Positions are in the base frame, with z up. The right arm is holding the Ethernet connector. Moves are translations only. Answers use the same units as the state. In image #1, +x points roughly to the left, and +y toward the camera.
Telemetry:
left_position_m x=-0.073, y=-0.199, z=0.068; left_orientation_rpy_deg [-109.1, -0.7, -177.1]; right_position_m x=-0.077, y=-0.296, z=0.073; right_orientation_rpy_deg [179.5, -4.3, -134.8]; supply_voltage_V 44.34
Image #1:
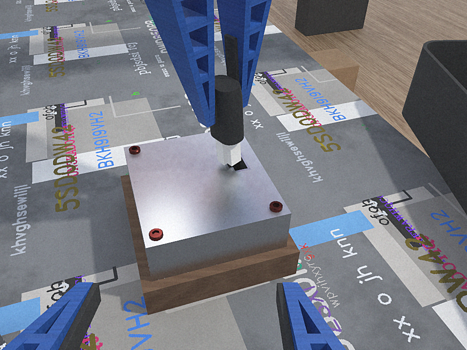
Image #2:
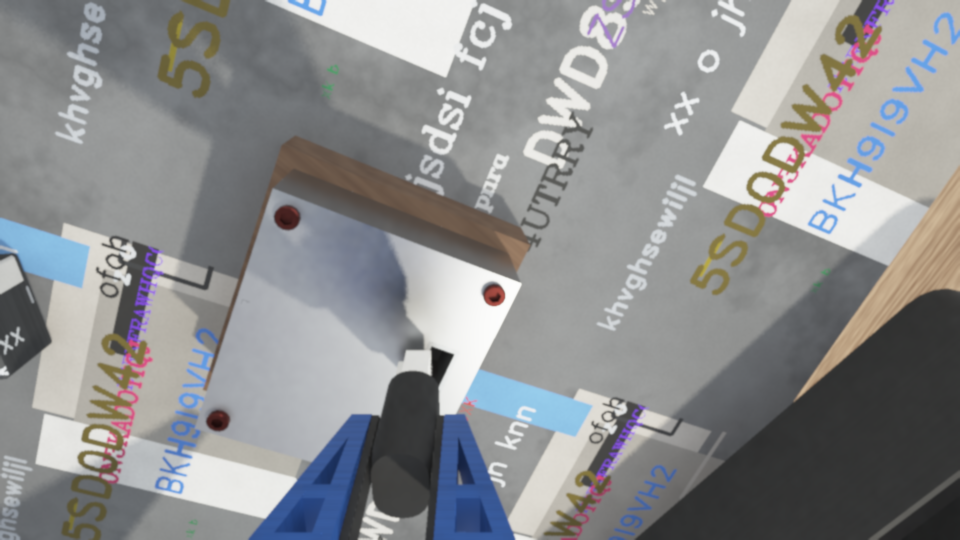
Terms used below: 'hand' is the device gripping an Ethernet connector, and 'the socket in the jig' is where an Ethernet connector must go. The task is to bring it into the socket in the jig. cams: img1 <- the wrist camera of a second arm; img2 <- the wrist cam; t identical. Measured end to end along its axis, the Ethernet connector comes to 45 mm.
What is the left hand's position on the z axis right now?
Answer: 0.068 m
